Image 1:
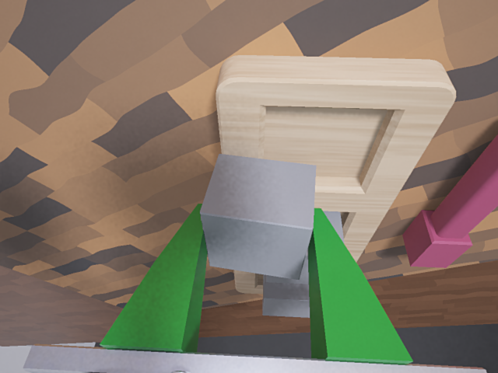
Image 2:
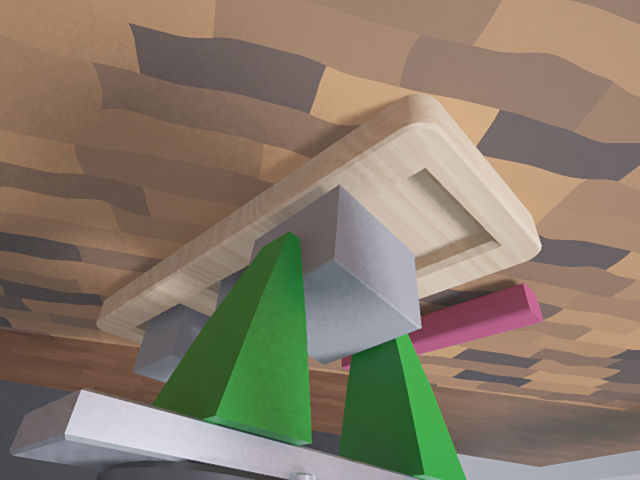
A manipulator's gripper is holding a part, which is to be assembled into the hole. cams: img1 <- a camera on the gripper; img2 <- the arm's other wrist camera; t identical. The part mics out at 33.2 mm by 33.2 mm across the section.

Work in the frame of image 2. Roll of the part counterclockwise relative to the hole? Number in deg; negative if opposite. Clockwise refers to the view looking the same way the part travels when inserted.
0
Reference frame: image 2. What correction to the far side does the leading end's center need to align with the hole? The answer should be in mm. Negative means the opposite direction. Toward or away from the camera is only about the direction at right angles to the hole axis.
8.4
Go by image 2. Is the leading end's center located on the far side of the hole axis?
No
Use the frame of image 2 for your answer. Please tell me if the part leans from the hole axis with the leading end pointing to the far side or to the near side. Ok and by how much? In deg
Far side, 8°
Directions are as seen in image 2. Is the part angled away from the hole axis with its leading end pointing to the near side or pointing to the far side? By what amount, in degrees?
Far side, 8°
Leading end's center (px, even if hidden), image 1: [265, 190]
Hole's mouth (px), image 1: [319, 155]
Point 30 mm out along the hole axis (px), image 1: [327, 228]
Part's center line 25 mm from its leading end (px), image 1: [254, 247]
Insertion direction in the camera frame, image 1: [0.05, -0.80, 0.60]
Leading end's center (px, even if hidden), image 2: [334, 246]
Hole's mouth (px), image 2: [402, 240]
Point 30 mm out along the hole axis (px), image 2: [409, 327]
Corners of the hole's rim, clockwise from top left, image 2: [311, 235], [422, 175], [493, 245], [388, 286]
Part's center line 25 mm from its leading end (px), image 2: [328, 316]
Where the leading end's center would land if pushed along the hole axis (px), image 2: [334, 225]
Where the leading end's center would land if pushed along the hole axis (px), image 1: [265, 174]
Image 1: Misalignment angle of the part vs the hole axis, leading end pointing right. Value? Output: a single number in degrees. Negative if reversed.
6
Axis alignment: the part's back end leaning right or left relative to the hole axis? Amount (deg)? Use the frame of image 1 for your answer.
Left, 6°
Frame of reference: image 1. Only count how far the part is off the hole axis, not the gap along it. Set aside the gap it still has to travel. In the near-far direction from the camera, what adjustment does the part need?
Move it nearer the camera.
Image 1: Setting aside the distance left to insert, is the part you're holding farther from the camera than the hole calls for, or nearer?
Farther
